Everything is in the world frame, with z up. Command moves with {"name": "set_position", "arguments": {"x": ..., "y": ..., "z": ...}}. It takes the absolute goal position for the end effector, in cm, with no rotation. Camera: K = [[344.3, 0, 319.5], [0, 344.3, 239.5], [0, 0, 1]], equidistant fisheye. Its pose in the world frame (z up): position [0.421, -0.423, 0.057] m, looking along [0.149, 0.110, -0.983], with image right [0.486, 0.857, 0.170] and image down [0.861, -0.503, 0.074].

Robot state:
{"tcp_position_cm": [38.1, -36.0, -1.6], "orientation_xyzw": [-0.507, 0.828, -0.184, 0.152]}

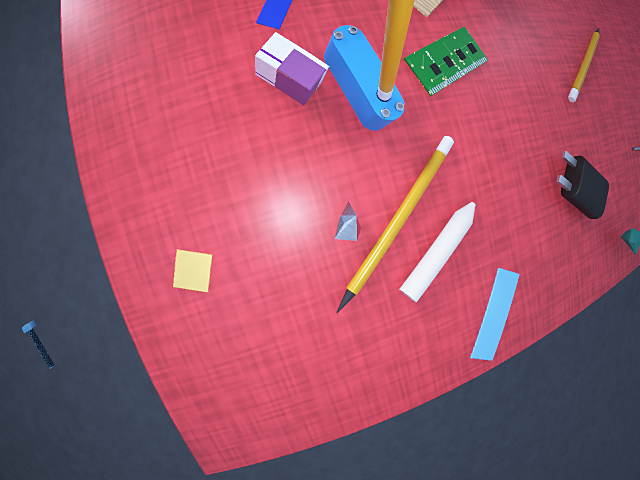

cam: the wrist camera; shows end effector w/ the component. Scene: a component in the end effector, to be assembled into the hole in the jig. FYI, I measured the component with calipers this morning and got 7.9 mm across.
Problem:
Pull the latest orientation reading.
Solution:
[-0.507, 0.828, -0.184, 0.152]
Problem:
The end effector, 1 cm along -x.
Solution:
{"name": "set_position", "arguments": {"x": 37.1, "y": -36.0, "z": -1.6}}
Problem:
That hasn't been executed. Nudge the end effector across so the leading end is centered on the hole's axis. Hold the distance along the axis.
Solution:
{"name": "set_position", "arguments": {"x": 38.1, "y": -36.0, "z": -1.6}}
